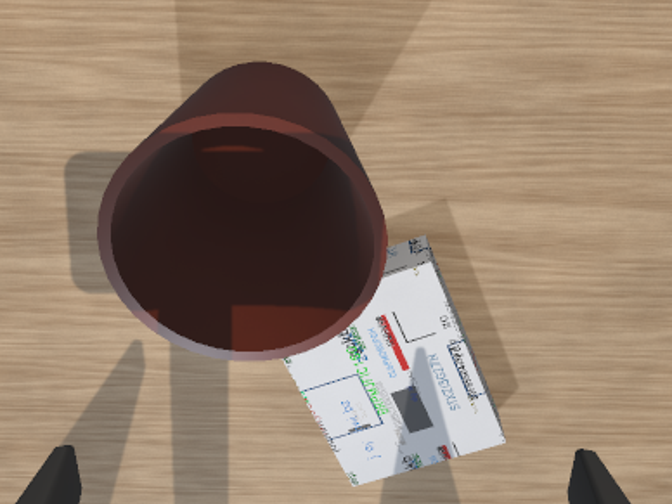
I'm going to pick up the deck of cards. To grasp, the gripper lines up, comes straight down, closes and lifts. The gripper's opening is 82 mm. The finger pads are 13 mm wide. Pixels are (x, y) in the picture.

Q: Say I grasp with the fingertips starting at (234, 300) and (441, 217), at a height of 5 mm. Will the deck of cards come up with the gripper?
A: No
